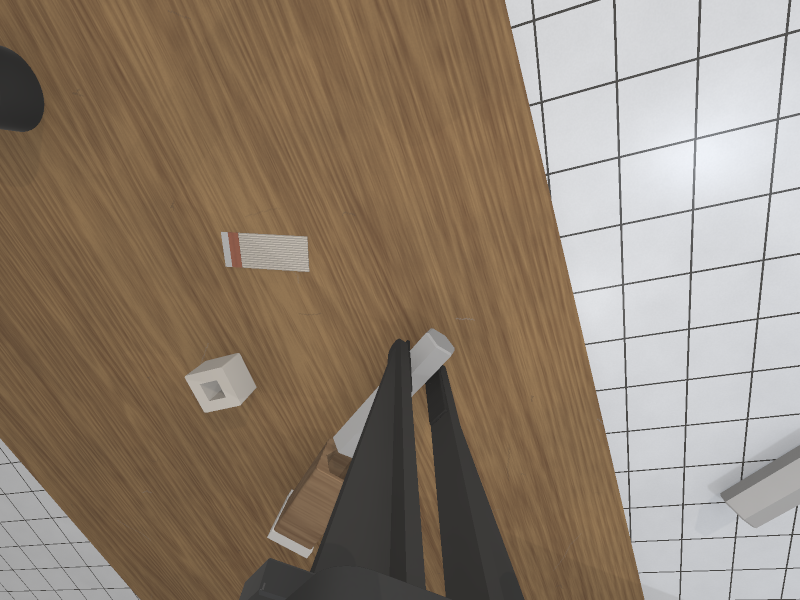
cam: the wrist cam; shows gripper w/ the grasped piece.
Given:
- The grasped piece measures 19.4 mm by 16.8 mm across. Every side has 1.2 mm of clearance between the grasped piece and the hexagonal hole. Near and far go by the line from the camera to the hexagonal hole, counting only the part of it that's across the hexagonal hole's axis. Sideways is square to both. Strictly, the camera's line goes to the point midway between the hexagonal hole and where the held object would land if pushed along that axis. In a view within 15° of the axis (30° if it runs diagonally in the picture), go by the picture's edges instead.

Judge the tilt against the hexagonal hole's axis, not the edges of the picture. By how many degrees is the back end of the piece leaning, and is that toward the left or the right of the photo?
6°, toward the right.

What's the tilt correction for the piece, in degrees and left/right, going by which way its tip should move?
6° right

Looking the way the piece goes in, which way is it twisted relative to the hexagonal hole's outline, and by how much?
Counterclockwise, 14°

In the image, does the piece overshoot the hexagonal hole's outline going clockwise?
No.

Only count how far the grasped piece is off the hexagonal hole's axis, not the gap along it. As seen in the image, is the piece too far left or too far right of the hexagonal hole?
Too far left

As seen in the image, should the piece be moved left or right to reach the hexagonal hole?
Right
